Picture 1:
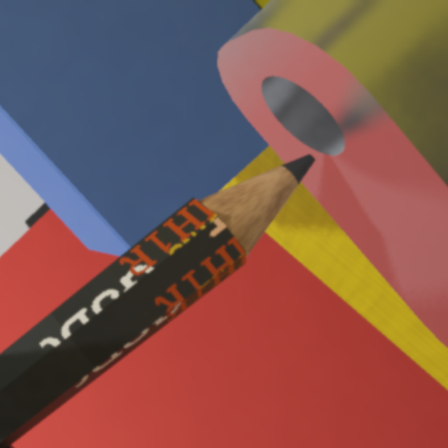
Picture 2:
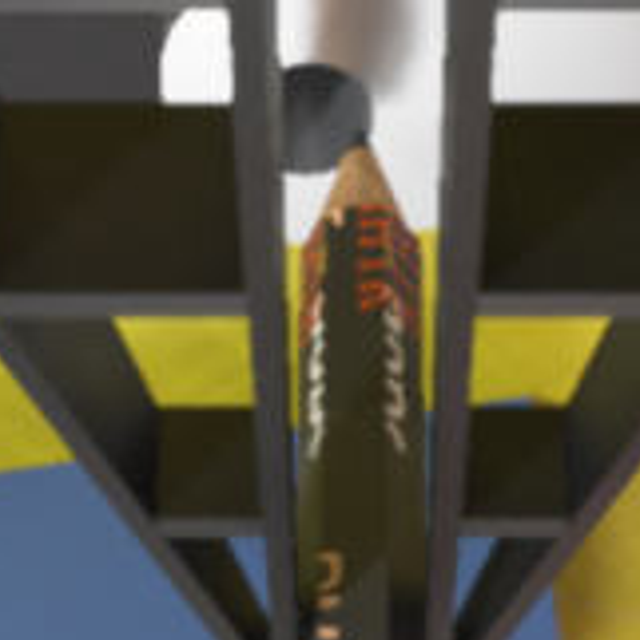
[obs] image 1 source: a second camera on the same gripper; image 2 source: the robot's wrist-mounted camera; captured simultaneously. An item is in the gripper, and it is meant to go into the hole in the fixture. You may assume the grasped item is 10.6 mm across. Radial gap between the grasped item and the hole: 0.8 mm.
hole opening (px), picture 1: [301, 116]
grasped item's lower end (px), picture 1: [312, 157]
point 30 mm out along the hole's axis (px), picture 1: [105, 294]
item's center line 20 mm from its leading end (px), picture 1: [172, 267]
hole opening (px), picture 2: [306, 120]
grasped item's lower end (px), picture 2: [360, 134]
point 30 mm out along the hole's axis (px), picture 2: [317, 365]
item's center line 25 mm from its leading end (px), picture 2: [360, 353]
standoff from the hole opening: 1.8 mm
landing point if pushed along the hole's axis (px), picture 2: [360, 121]
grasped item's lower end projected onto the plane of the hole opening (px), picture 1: [324, 146]

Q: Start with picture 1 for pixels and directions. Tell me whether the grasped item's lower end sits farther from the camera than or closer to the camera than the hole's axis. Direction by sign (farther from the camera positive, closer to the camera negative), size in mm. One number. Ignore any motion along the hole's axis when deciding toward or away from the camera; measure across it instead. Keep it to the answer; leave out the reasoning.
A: 2.0

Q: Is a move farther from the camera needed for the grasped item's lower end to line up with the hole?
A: no

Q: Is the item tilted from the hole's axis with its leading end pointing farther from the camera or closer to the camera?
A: closer

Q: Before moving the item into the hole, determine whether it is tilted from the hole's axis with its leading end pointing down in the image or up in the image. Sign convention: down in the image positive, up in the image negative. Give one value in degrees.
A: 3.7

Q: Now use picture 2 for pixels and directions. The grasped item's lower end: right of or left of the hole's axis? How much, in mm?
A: 4.7 mm right

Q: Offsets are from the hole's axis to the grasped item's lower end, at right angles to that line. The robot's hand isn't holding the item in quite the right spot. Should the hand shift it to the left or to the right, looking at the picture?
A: It should shift it to the left.
